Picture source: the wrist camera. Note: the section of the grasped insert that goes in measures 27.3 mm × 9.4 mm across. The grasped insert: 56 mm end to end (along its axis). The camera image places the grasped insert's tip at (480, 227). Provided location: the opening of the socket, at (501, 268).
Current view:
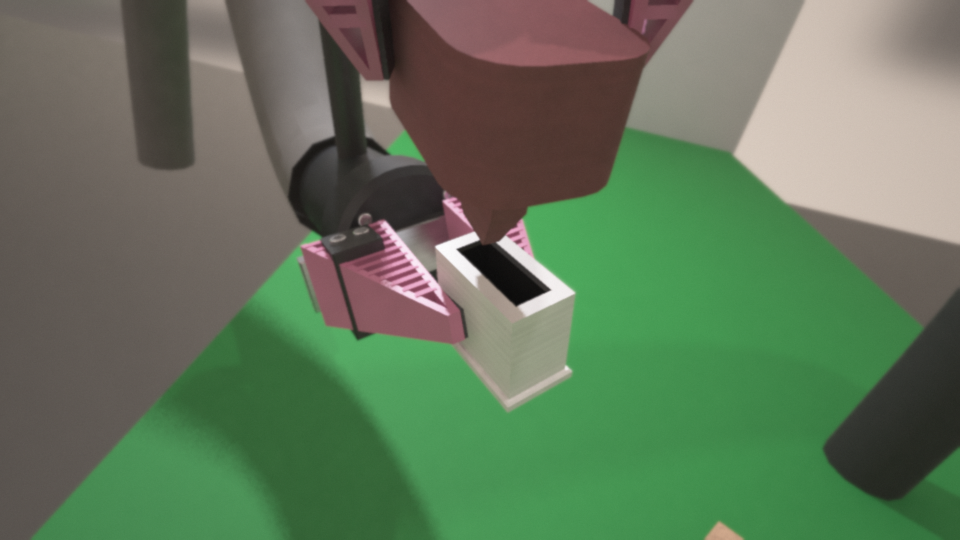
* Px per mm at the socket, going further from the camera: 2.3
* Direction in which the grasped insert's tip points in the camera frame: [-0.09, 0.73, 0.68]
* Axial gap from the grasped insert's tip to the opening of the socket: 10 mm
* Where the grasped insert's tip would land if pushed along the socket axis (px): (481, 256)
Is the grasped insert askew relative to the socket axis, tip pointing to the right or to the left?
Left
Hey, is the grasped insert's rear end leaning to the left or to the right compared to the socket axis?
Right
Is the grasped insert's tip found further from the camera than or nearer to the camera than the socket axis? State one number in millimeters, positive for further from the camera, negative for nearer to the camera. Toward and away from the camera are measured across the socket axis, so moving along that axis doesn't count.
+6
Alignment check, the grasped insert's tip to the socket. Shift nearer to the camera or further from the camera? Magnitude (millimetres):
Nearer, 6 mm
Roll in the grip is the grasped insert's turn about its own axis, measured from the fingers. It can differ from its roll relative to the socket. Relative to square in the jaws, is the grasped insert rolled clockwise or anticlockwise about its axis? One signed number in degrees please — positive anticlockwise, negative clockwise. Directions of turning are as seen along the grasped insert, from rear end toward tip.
+25
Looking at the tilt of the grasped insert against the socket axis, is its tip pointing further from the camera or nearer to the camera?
Further
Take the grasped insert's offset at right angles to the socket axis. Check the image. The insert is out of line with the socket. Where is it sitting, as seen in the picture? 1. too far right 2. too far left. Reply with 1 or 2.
2
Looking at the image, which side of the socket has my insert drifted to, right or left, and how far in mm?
Left, 6 mm
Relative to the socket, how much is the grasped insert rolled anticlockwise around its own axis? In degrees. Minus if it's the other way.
-10
